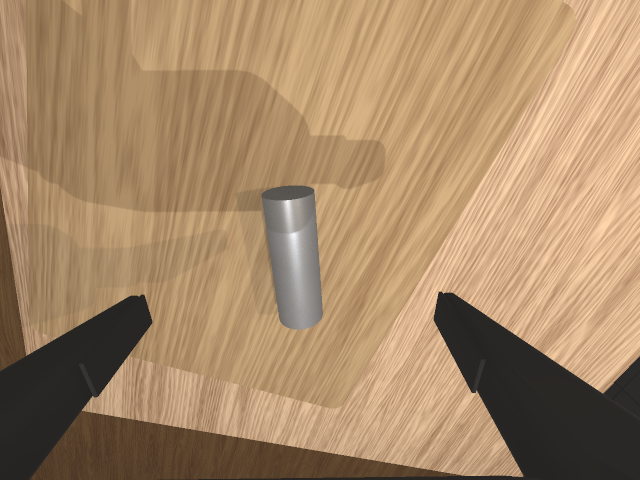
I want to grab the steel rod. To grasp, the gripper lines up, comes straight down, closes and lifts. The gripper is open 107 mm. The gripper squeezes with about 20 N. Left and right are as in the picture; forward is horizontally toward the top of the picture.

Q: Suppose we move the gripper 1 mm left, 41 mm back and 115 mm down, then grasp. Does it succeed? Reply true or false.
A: true
